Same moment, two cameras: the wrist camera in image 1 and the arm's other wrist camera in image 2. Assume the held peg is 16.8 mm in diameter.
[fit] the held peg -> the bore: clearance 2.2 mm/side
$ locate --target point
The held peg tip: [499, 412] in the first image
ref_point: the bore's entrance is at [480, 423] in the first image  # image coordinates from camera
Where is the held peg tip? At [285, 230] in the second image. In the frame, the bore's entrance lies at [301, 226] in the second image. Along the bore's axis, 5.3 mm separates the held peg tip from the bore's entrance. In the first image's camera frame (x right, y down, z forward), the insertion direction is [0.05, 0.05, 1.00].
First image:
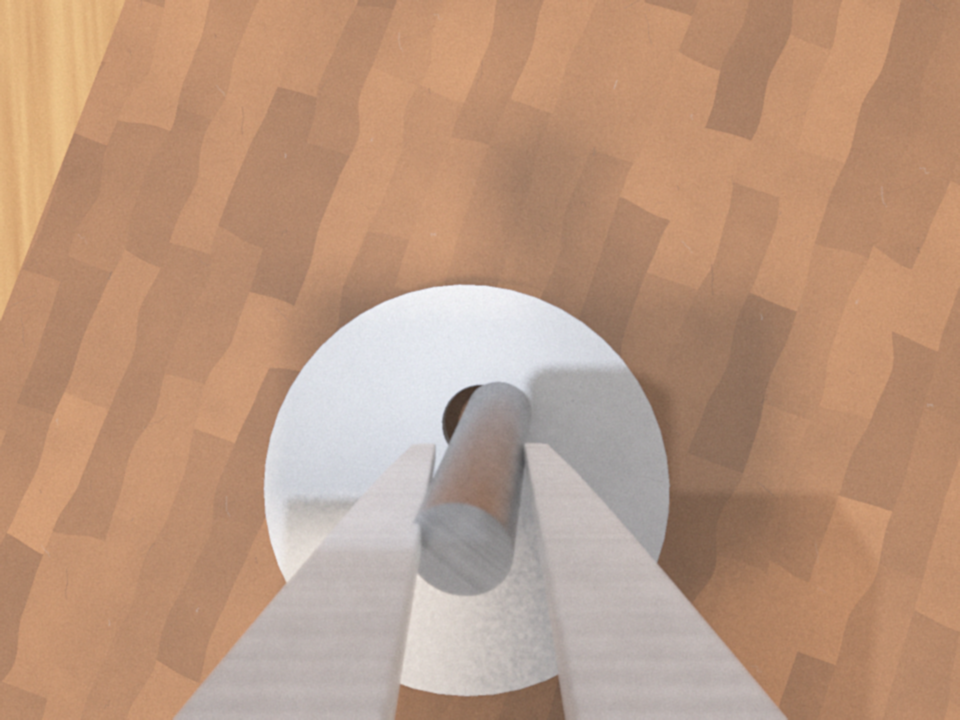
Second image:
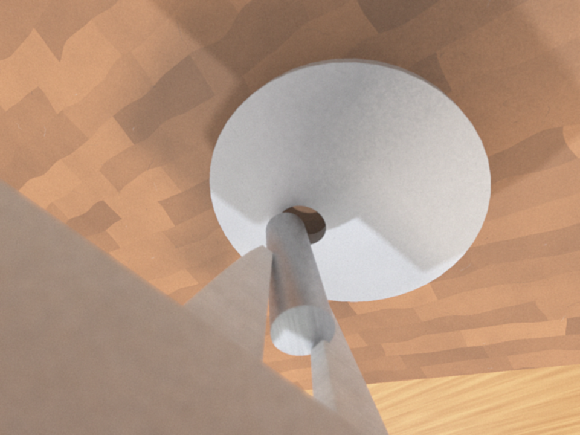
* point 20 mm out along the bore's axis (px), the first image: [476, 430]
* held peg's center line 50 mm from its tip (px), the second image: [299, 311]
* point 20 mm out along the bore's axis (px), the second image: [293, 256]
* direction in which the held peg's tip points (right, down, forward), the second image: [-0.09, -0.41, 0.91]
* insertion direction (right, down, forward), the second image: [0.20, -0.56, 0.80]
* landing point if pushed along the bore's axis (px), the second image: [288, 223]
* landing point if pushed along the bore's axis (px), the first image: [499, 411]
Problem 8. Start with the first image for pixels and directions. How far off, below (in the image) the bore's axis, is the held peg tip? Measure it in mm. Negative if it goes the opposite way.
-3
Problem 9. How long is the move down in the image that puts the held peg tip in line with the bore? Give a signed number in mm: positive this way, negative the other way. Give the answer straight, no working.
3
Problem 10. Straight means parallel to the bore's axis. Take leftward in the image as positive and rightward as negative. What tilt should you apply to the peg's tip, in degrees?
6°
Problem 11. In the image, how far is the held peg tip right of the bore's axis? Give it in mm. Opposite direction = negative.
5
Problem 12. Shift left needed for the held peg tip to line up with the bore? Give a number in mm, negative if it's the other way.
5
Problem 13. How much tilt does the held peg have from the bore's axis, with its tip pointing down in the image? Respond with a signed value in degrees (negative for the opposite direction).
-19
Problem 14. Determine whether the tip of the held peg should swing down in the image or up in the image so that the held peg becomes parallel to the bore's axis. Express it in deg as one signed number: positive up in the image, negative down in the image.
-19
